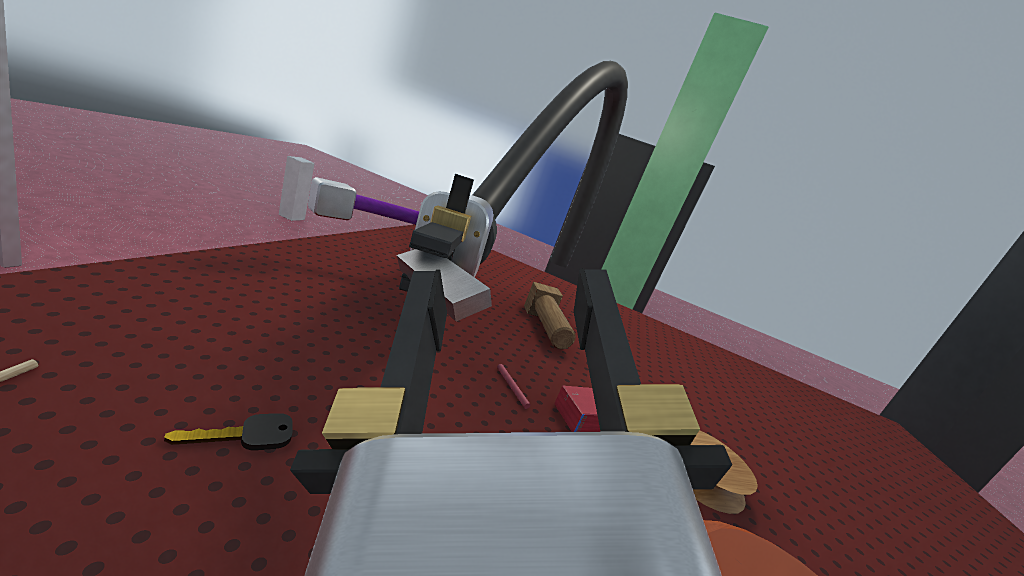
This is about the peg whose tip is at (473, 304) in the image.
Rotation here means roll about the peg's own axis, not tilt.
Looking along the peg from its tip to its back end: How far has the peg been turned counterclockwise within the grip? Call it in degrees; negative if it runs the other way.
25.6
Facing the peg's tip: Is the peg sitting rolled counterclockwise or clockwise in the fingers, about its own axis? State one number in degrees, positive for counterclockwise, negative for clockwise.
25.6
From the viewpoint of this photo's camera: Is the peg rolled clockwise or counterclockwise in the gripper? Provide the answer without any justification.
counterclockwise
